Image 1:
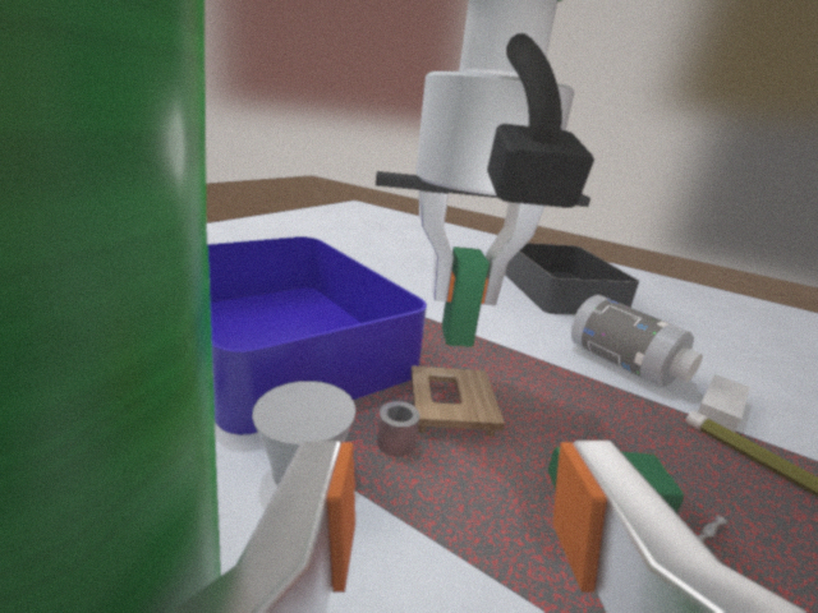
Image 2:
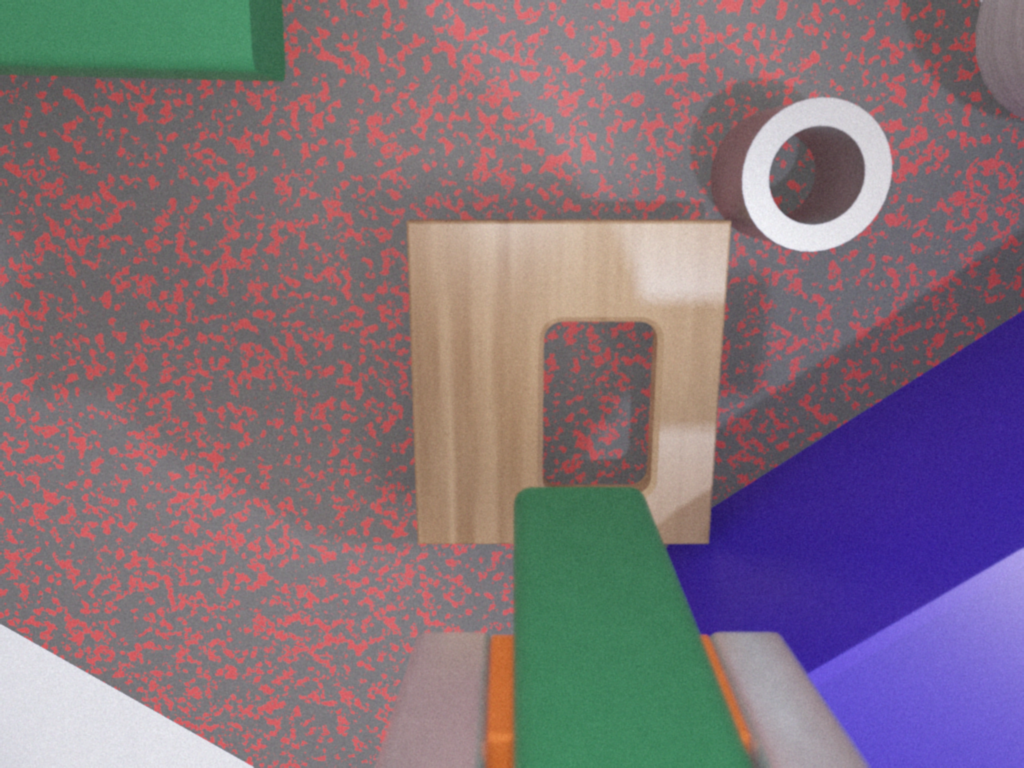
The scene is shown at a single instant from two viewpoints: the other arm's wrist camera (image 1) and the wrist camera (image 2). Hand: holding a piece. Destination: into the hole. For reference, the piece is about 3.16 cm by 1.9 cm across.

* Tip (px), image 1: (456, 335)
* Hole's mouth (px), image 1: (444, 388)
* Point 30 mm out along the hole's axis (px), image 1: (451, 349)
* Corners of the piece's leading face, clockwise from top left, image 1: (440, 323), (466, 325), (474, 347), (445, 345)
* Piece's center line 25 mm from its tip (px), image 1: (462, 301)
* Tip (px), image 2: (578, 586)
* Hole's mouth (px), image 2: (599, 412)
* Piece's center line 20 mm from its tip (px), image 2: (590, 667)
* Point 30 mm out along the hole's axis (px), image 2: (620, 472)
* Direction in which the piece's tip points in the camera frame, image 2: [0.00, -0.26, 0.97]
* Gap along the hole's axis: 32.3 mm
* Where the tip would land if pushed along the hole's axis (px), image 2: (564, 500)
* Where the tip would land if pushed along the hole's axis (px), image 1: (450, 374)
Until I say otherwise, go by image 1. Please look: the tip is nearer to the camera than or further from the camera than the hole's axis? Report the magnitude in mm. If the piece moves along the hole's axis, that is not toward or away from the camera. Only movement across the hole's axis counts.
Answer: 18.0 mm further
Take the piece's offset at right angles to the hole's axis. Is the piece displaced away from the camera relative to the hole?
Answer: Yes
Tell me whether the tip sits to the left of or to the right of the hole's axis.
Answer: Right
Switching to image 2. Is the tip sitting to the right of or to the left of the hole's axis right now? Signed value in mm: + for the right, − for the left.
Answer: -9.9
